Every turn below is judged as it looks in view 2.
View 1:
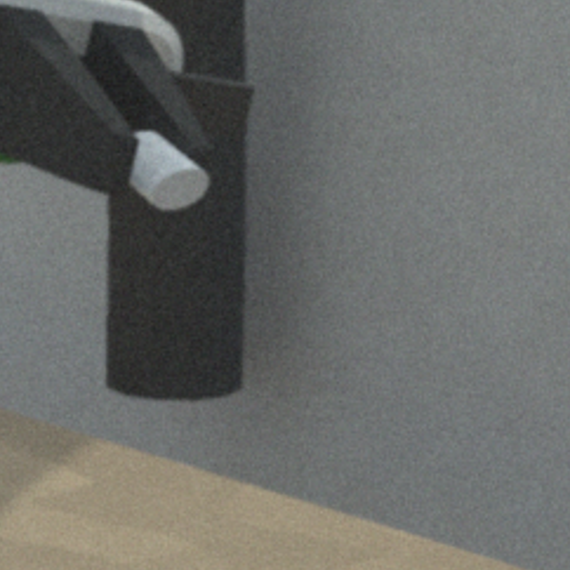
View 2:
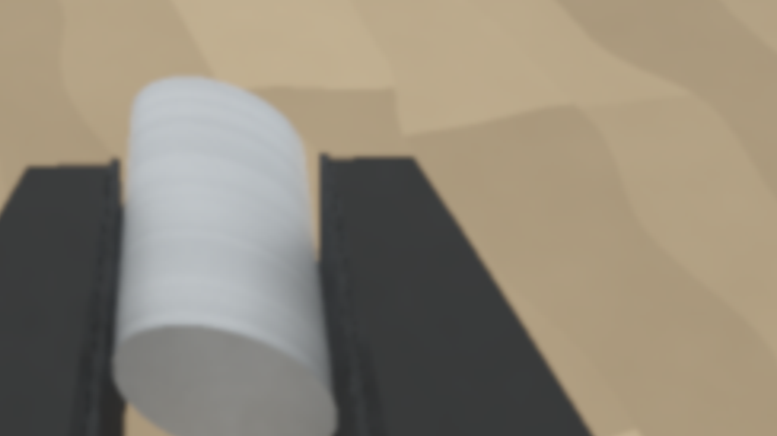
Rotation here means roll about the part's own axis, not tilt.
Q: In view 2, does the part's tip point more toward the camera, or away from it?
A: Away
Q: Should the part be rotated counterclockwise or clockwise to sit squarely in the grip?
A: Counterclockwise
